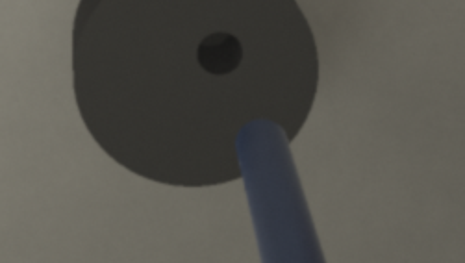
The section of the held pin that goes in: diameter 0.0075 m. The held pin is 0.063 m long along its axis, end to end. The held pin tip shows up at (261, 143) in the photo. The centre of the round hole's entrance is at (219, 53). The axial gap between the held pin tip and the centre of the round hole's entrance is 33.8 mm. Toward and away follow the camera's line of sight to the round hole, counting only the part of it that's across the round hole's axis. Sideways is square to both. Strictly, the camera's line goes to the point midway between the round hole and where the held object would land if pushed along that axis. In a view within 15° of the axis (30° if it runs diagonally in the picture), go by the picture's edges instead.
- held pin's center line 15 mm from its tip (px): (275, 195)
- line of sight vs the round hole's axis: 23.4°
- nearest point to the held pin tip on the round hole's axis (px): (251, 143)
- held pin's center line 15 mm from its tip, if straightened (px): (281, 195)
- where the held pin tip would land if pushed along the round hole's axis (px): (228, 53)

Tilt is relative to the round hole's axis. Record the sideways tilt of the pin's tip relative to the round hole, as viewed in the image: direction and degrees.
Right, 2.6°

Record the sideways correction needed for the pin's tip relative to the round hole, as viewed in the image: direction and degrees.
Left, 2.6°
